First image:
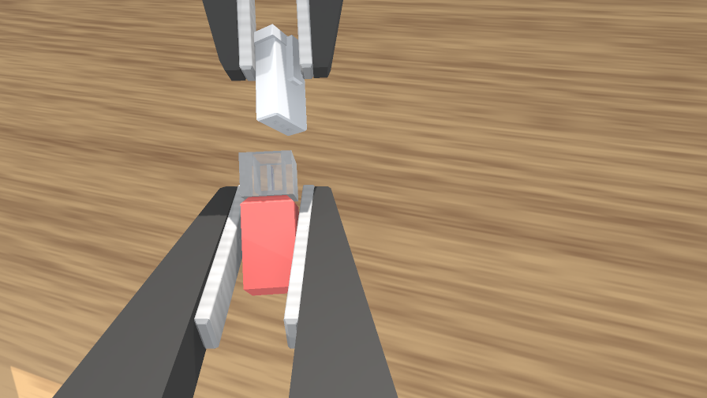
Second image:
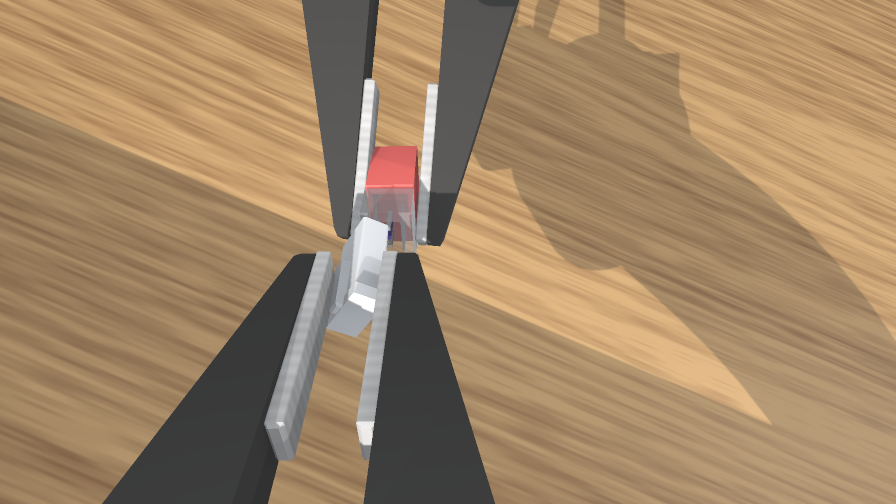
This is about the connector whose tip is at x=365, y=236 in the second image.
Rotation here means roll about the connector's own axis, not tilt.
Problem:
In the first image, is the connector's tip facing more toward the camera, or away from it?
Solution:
Toward
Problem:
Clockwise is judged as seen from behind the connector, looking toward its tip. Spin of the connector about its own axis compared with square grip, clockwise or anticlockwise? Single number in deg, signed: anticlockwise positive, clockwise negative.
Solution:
-32
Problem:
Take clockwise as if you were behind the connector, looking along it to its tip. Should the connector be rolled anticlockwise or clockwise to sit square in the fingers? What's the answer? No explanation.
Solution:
Anticlockwise
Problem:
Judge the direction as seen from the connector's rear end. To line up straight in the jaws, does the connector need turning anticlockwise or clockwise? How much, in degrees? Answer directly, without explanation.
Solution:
32° anticlockwise
